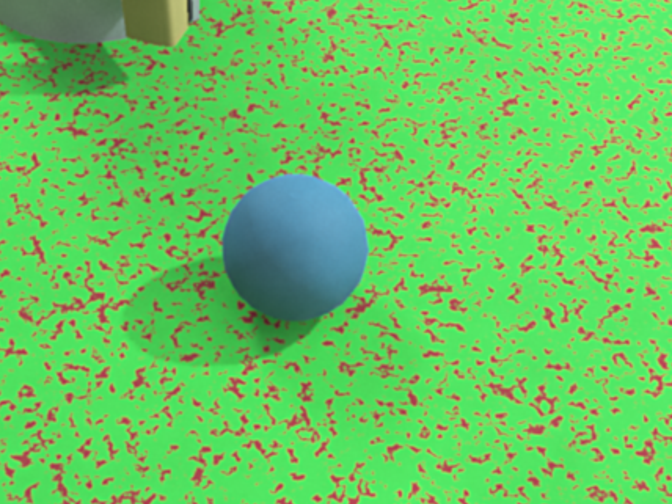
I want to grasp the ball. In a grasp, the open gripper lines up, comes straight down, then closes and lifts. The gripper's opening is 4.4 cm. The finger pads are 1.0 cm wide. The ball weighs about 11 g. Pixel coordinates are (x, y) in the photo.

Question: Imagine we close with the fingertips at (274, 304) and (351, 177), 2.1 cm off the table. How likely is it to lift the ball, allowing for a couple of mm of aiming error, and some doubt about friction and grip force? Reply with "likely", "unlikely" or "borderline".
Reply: borderline
